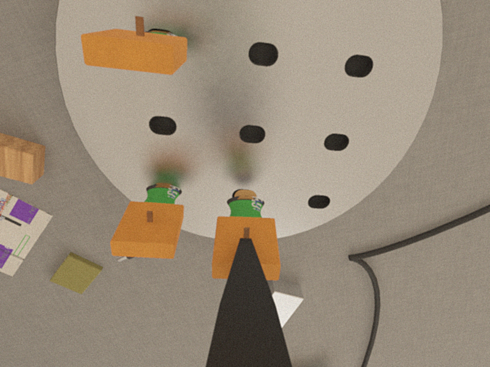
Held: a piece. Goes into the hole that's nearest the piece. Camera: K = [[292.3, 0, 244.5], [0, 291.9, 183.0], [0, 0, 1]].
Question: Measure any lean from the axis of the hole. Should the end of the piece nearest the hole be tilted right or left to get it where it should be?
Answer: left
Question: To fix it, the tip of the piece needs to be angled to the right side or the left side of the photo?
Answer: It needs to be angled to the left side.
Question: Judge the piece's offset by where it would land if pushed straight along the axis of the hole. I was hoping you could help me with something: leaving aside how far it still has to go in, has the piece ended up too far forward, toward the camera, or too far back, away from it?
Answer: forward
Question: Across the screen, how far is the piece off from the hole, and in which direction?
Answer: 1.4 mm to the right
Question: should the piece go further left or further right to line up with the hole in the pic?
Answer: further left
